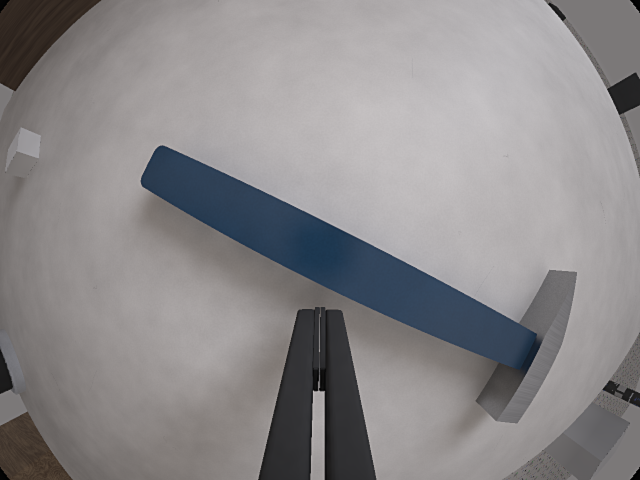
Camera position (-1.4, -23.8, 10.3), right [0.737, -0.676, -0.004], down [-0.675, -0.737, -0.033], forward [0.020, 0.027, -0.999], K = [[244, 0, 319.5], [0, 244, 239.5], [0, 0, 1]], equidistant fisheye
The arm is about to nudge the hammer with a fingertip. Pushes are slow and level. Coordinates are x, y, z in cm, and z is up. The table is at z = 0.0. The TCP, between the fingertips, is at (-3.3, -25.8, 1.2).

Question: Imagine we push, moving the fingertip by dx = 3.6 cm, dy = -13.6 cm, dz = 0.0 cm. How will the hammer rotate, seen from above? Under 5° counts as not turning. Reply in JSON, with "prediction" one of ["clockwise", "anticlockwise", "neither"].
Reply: {"prediction": "anticlockwise"}

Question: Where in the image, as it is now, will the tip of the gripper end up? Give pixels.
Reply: (514, 414)

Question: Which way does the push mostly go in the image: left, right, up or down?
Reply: right

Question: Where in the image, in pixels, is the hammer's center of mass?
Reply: (515, 351)
